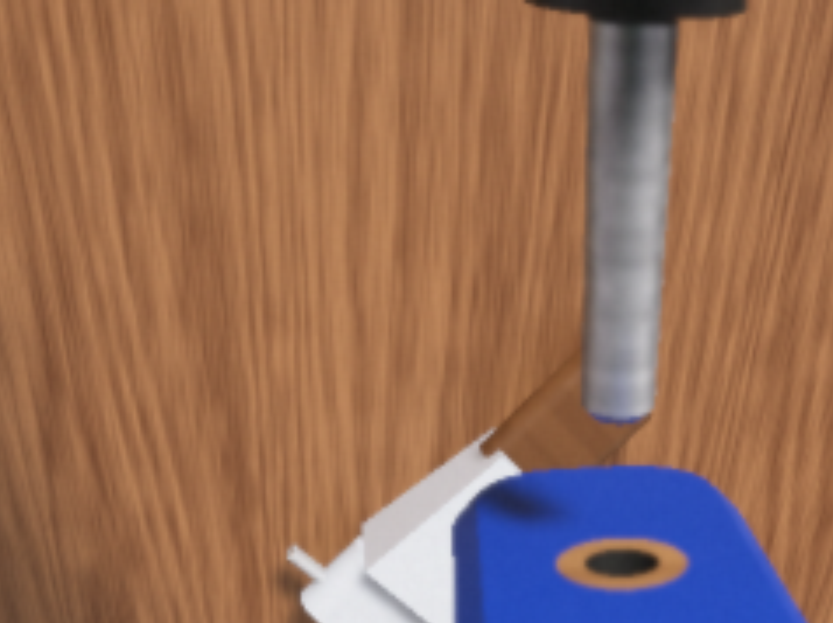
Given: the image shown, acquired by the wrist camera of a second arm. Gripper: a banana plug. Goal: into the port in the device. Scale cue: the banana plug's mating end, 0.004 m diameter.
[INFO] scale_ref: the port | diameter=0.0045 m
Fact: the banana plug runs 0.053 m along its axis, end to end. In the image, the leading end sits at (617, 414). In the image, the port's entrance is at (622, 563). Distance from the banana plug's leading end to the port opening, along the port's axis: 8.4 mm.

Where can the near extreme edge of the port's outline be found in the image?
(622, 578)
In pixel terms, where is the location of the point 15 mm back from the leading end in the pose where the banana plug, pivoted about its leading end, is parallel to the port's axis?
(612, 80)
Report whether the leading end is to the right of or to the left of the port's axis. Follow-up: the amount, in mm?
0 mm
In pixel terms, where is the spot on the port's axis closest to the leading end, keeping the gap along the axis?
(620, 413)
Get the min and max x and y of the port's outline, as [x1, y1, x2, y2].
[583, 548, 660, 578]
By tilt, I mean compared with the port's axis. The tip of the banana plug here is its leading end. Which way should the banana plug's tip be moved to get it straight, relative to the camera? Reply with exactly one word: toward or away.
toward
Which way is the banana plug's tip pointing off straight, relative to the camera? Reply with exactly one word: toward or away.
away
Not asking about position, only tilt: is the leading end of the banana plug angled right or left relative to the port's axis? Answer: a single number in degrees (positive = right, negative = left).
-3.1
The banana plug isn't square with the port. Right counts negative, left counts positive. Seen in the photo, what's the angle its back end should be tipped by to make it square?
3.1°
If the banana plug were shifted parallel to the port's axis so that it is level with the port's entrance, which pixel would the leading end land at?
(618, 563)
